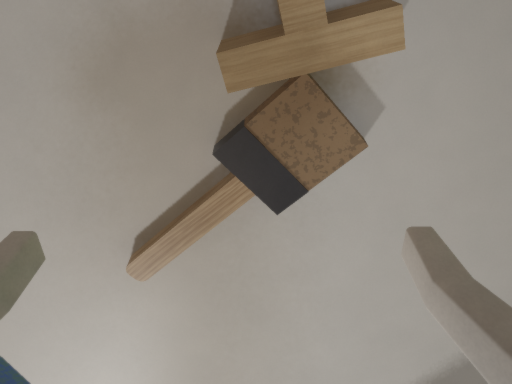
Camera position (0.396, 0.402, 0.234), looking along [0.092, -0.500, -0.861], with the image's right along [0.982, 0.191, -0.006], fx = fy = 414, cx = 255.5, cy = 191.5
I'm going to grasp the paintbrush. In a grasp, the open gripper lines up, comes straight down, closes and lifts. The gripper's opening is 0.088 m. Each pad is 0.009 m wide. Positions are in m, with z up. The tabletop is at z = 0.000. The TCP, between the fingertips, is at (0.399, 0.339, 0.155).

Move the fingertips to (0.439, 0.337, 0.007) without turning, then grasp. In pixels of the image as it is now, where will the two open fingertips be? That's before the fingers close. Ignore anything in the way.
(232, 96) and (389, 94)

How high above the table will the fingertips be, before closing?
0.007 m

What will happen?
A finger catches its edge, and pushes it aside.

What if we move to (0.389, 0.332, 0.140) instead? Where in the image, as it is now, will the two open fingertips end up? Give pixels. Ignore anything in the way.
(30, 230) and (345, 226)

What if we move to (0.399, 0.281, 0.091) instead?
(114, 260) and (311, 258)
